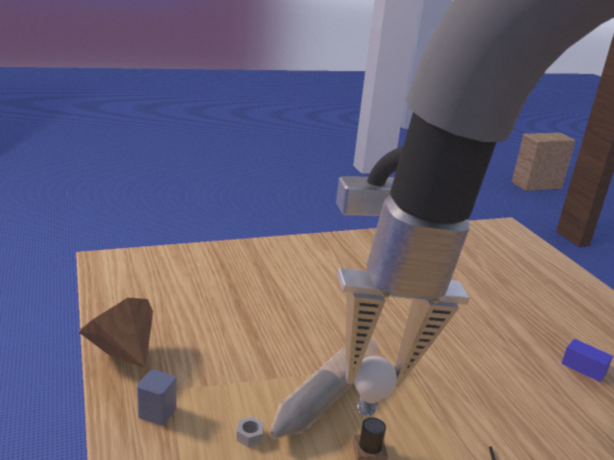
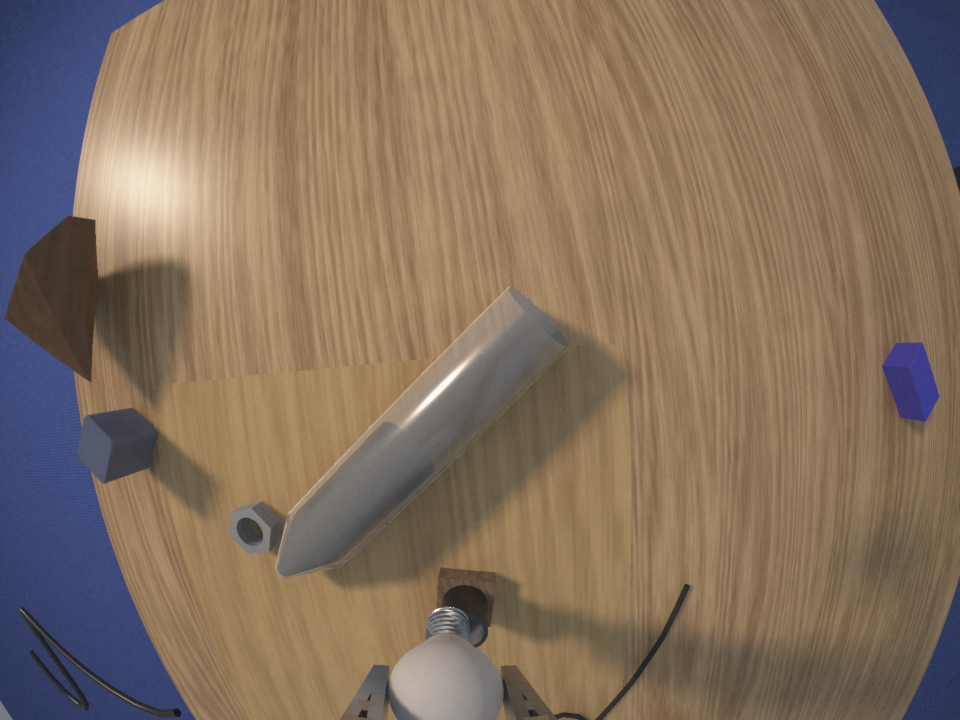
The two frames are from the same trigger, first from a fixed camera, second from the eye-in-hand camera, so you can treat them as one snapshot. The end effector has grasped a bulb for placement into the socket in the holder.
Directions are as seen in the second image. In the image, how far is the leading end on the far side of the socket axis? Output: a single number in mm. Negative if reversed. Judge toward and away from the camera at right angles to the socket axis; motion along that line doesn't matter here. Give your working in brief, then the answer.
The second image: leading end at [448, 620], socket at [462, 631]
The first image: leading end at [366, 409], socket at [374, 425]
Let g be the gap along the axis, d the offset away from the second image's camera, and s the offset to the right in the second image
s ≈ -5.3 mm
In the second image it looks -3.4 mm out along the axis: 0.61 g + 0.79 d + 0.02 s = -3.4
In the first image it looks 10.2 mm out along the axis: 0.74 g - 0.64 d + 0.2 s = 10.2
Solving: g = 7.0 mm, d = -9.5 mm
Final answer: -9.5
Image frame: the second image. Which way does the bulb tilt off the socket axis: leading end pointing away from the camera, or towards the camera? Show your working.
If it were straight, the bulb would be seen about 36° from end-on
It's seen about 41° from end-on
Its rear end leans 41 - 36 = 5° away from the camera, so its leading end points towards the camera
Final answer: Towards
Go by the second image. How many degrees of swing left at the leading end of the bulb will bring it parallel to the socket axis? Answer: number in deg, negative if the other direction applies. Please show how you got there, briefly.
Leading end at [448, 620]
30 mm back along its center line: [445, 687]
If it were straight, that would be at [439, 681]
The difference has a component of 6.6 px right
At about 3.74 px/mm, that's 6.6 / 3.74 = 1.8 mm
Its rear end leans asin(1.8 / 30) = 3° that way, so its leading end points left
Final answer: -3
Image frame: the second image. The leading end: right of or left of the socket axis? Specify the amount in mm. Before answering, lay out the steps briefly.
Leading end at [448, 620], socket at [462, 631]
Gap along the axis ≈ 6.9 mm
Pushed straight in, it lands at [449, 609]
Its miss has a component of 15.4 px left
Scale that way ≈ 2.91 px/mm
Offset = 15.4 / 2.91 = 5.3 mm
Final answer: 5.3 mm left
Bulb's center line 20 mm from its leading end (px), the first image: [371, 389]
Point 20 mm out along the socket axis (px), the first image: [377, 404]
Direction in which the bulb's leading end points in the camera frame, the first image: [-0.15, 0.85, 0.50]
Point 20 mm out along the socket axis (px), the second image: [459, 668]
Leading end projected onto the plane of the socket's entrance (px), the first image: [365, 416]
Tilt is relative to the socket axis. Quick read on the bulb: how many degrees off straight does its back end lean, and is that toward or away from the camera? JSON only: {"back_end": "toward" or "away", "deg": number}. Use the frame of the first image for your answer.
{"back_end": "toward", "deg": 3}
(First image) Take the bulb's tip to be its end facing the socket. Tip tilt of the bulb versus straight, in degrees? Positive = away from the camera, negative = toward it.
+3°
